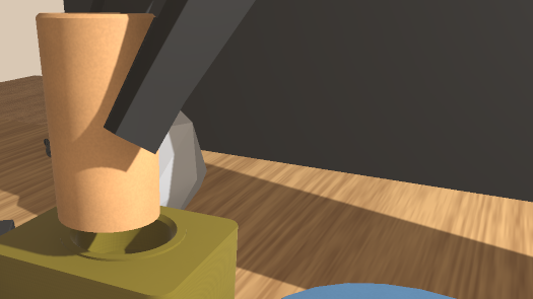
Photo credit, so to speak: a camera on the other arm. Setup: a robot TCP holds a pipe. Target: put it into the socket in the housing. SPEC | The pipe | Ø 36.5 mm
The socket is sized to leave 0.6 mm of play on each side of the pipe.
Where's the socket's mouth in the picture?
(123, 229)
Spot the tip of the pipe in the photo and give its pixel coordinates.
(109, 213)
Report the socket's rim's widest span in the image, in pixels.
97
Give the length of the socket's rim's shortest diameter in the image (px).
41
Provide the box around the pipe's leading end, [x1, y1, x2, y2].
[58, 197, 159, 232]
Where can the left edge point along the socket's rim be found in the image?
(74, 232)
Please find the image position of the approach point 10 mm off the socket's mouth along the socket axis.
(122, 205)
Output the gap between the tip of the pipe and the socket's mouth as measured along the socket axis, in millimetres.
11
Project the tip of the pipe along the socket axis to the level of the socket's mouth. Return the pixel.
(112, 241)
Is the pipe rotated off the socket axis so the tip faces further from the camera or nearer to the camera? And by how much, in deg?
3 degrees nearer
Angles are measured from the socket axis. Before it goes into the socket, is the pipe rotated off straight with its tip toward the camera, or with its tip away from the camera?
It's rotated with its tip toward the camera.
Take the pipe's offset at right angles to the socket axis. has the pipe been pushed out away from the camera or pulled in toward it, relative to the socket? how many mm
pulled in toward the camera, 10 mm
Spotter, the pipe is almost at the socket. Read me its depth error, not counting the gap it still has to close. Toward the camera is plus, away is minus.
+10 mm
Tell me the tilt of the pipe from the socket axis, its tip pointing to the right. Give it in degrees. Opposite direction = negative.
-1
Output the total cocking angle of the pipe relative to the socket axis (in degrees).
3
